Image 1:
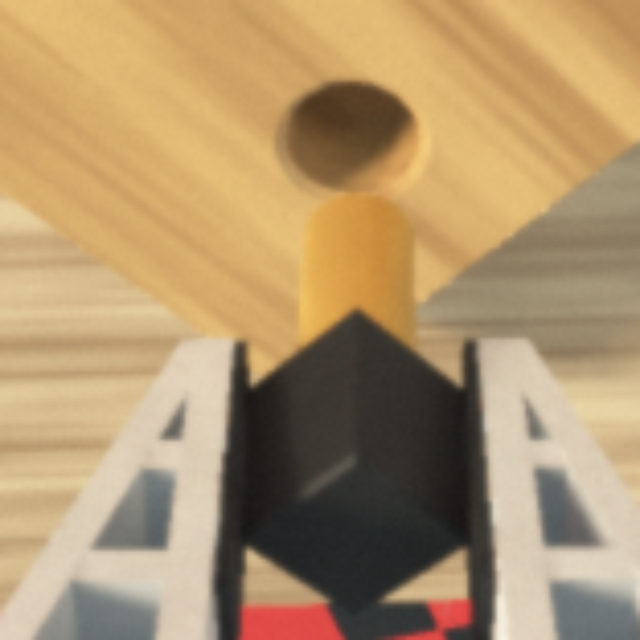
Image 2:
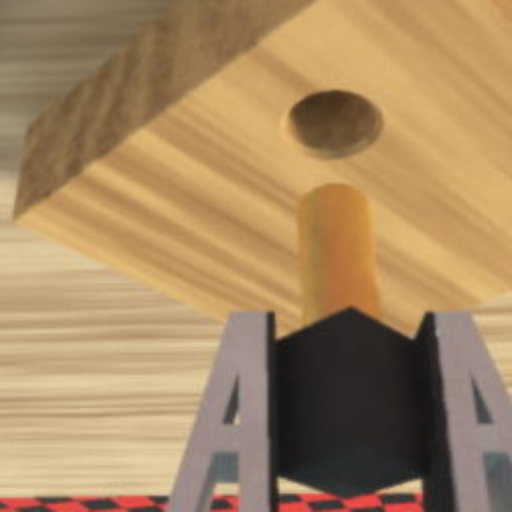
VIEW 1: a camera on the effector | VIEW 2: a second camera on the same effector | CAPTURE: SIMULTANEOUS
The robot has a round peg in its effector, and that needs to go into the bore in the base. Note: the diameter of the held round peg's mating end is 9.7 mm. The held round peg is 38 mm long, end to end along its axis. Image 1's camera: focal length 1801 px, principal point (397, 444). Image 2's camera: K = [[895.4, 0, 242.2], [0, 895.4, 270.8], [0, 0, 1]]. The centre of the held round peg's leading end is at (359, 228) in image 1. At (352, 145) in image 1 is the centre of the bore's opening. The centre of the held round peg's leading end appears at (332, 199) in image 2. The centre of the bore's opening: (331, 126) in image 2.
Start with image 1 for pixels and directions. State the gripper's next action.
It's lined up and straight, so push it straight in.
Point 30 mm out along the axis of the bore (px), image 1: (353, 359)
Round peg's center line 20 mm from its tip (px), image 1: (356, 381)
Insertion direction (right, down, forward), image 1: [-0.02, -0.70, 0.71]
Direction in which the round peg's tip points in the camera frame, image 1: [-0.01, -0.70, 0.71]
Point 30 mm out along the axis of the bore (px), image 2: (344, 314)
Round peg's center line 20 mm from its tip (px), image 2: (343, 333)
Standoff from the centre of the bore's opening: 12.7 mm
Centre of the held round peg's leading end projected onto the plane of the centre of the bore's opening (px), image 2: (327, 126)
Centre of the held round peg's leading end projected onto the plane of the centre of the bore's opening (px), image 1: (358, 145)
